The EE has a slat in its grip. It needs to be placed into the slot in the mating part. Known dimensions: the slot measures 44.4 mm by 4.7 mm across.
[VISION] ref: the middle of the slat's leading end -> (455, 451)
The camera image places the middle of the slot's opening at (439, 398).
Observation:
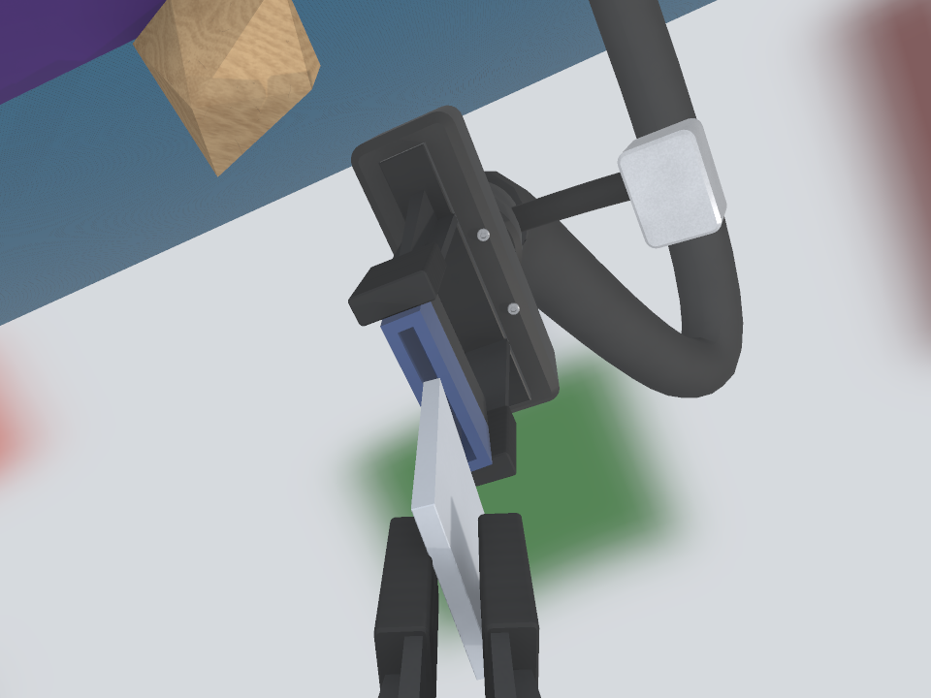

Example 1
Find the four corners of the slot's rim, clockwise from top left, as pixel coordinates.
(397, 333), (413, 326), (477, 458), (462, 464)

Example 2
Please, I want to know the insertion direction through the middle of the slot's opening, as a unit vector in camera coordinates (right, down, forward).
[-0.02, -0.39, 0.92]

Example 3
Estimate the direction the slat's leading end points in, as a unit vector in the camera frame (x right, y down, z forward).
[-0.02, -0.39, 0.92]

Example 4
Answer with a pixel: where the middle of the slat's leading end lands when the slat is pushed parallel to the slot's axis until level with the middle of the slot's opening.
(455, 430)

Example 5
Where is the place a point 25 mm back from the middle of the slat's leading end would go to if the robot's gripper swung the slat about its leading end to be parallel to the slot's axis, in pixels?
(456, 510)

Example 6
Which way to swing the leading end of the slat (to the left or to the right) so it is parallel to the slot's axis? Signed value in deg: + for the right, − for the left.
0

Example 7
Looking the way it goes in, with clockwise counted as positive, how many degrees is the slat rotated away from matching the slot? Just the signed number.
+7

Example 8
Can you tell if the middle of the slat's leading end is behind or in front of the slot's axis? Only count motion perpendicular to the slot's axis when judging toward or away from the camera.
behind

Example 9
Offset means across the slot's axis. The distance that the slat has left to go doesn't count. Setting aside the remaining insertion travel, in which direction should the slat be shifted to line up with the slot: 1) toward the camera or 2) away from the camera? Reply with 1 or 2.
1

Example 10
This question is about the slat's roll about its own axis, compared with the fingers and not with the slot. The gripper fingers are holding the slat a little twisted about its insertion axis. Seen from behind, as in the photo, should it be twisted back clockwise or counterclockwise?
Clockwise

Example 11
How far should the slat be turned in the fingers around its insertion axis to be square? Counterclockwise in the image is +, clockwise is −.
-14°

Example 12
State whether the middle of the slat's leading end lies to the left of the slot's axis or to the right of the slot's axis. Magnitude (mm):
right, 4.8 mm

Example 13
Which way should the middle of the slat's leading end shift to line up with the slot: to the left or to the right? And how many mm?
left, 4.8 mm

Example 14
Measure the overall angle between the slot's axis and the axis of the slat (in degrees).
0 degrees
